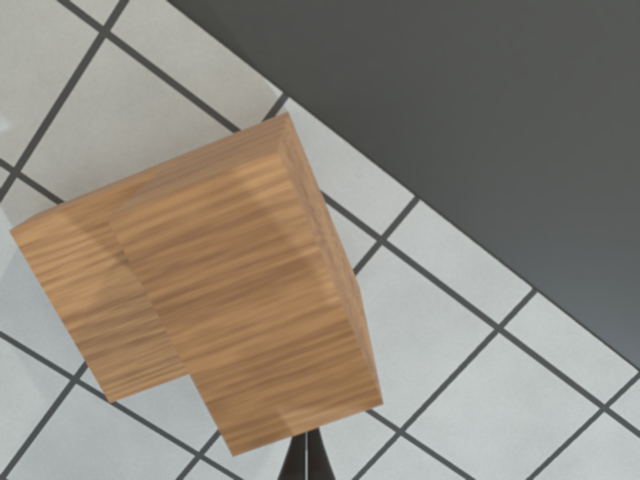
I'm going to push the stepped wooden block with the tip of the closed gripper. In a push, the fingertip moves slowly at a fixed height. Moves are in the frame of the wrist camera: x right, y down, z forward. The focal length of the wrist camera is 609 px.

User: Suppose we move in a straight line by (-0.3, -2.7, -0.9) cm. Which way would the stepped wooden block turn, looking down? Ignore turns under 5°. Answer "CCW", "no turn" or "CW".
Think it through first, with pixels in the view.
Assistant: The push goes from (306, 433) to (292, 332).
In the view, it goes mostly up.
The center of mass is at (229, 267). Projected to the push's height, it's at (227, 271).
The push's line passes right of the center of mass.
Pushing up, right of the center of mass, turns it counterclockwise.
Answer: CCW
